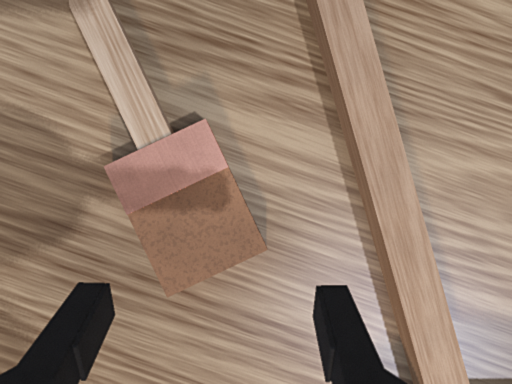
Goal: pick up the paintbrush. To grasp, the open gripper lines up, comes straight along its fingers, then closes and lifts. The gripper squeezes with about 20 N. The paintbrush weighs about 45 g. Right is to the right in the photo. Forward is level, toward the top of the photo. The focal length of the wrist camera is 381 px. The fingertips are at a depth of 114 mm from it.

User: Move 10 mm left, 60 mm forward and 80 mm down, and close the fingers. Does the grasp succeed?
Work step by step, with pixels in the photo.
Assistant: Open fingertips: (148, 134) and (267, 136)
Their height above the table: 6 mm
Way in: a finger hits the paintbrush at (132, 153).
Answer: No.

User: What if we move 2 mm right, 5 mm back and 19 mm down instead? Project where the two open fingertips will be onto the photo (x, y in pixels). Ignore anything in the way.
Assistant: (139, 295) and (311, 297)

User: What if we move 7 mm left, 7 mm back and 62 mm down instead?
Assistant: (145, 274) and (276, 276)

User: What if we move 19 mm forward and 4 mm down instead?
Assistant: (117, 234) and (312, 237)
